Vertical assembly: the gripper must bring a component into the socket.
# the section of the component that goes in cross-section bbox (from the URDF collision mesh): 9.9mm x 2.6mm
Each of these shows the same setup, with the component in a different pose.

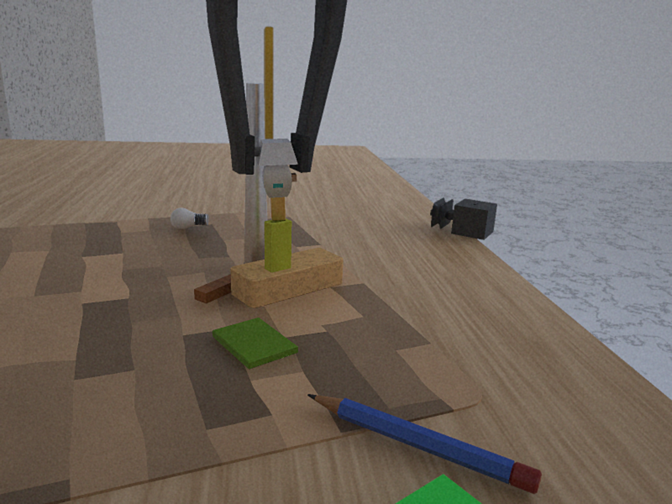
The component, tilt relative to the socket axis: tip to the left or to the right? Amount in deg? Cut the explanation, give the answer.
right, 2°
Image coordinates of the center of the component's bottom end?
(278, 219)
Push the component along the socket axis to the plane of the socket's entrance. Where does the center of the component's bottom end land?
(278, 220)
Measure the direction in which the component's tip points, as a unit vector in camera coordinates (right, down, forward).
[0.00, 0.94, 0.34]
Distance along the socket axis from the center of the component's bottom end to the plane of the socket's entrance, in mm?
0.4 mm

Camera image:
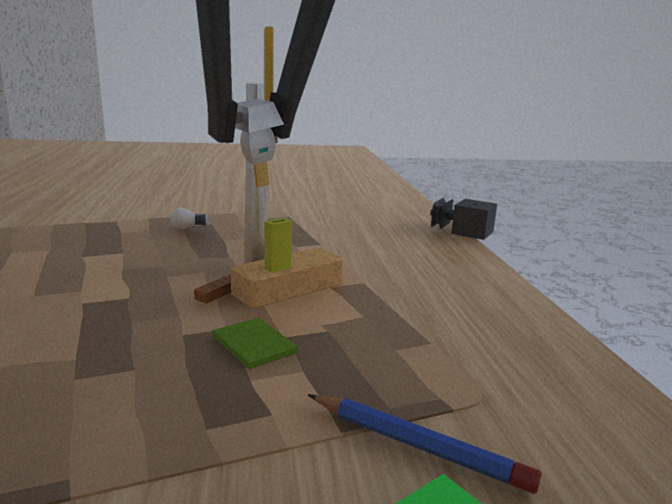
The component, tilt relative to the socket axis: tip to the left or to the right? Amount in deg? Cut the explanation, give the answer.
right, 6°
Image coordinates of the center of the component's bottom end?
(262, 185)
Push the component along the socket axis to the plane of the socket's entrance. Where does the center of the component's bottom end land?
(263, 223)
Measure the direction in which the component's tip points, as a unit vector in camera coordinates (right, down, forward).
[0.05, 0.89, 0.46]
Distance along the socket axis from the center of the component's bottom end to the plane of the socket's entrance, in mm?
26.2 mm

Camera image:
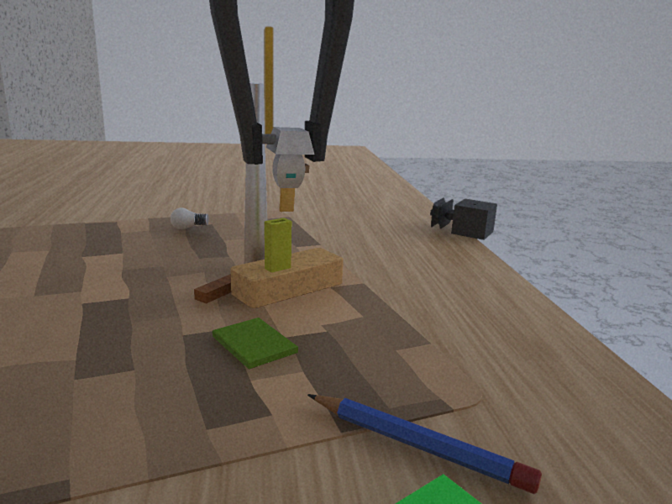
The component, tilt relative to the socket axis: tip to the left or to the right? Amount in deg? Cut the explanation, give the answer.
left, 2°
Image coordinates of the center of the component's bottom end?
(286, 211)
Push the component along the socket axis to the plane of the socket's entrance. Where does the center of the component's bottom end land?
(286, 224)
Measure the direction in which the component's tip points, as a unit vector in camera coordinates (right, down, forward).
[-0.08, 0.94, 0.33]
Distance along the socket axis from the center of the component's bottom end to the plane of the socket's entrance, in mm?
9.5 mm

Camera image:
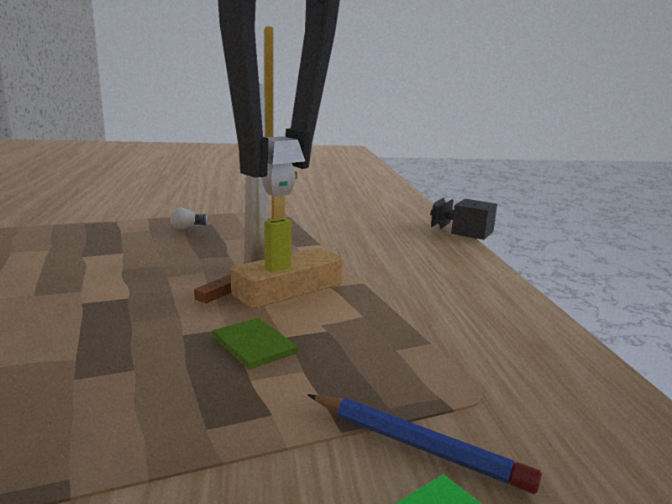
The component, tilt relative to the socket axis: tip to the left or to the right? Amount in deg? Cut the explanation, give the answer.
0°
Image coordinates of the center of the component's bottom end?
(278, 218)
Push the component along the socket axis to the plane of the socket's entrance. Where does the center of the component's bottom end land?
(278, 221)
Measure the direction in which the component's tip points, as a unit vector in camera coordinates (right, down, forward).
[-0.04, 0.94, 0.33]
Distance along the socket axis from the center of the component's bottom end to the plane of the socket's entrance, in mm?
1.9 mm

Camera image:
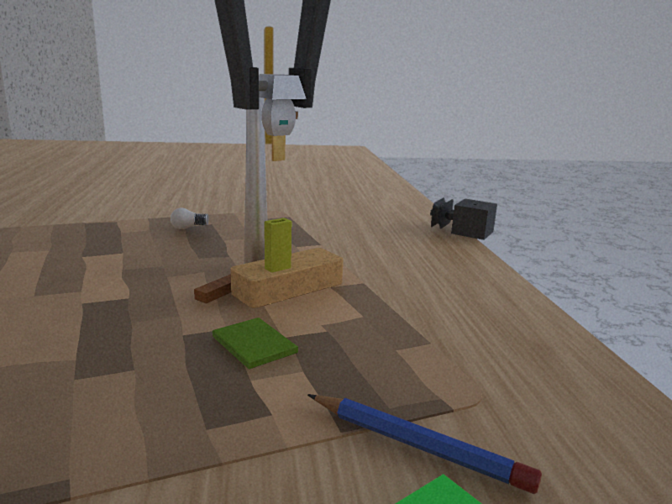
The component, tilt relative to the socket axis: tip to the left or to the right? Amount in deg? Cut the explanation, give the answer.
0°
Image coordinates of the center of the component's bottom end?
(278, 160)
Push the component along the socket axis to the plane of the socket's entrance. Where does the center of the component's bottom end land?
(278, 220)
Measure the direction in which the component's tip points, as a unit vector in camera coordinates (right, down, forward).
[-0.04, 0.94, 0.33]
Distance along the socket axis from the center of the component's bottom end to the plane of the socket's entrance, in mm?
42.2 mm
